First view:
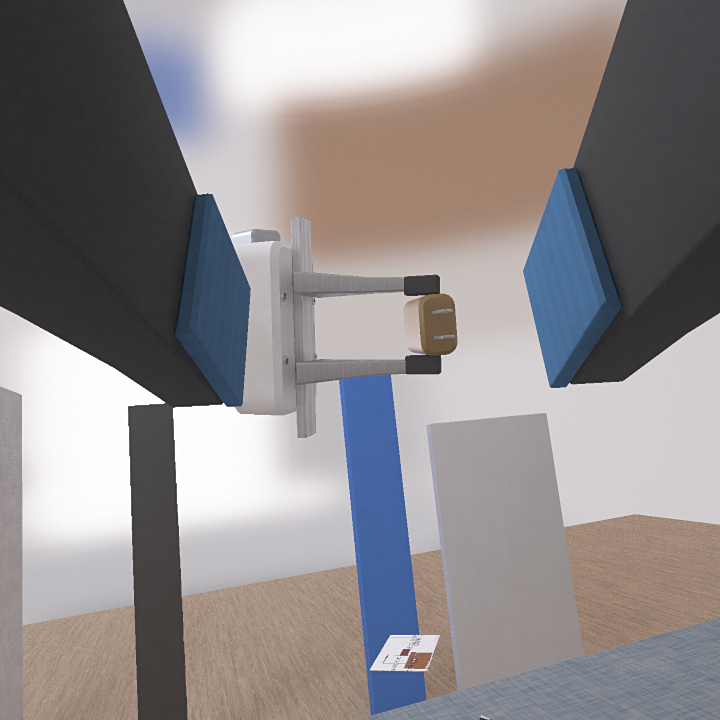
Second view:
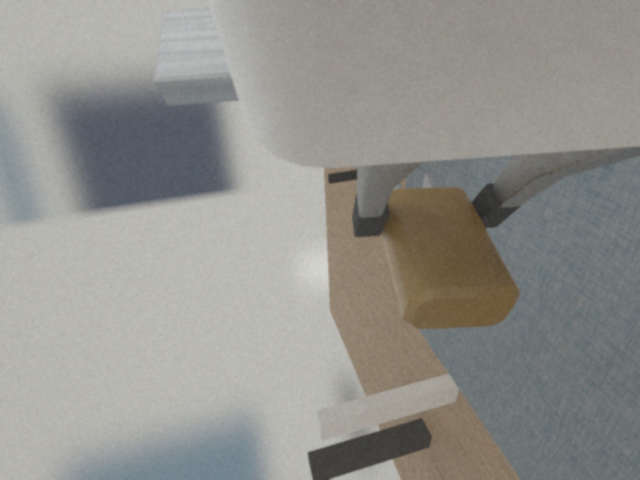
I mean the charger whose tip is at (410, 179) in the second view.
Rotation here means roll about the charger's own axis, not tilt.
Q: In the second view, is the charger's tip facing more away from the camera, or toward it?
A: Away
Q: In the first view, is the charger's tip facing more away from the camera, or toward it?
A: Toward
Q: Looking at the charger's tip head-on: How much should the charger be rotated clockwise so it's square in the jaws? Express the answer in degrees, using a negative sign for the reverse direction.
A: 3
